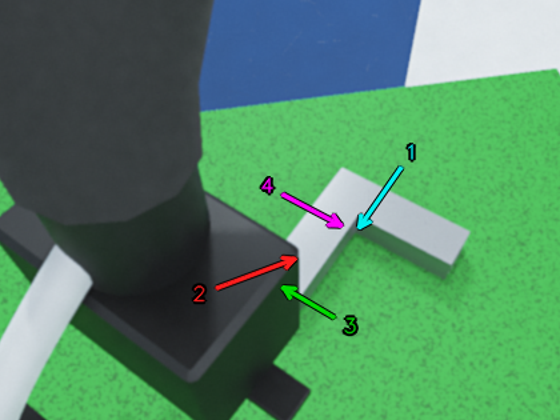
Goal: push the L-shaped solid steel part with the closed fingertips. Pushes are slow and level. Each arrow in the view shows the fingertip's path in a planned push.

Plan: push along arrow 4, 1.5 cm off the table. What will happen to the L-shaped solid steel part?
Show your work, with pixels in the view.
The push goes from [283, 194] to [340, 225].
In the view, it goes mostly right.
The center of mass is at [356, 235].
The push's line passes through the center of mass.
Pushing right, through the center of mass, slides it with almost no turn.
Answer: It slides along with almost no turn.
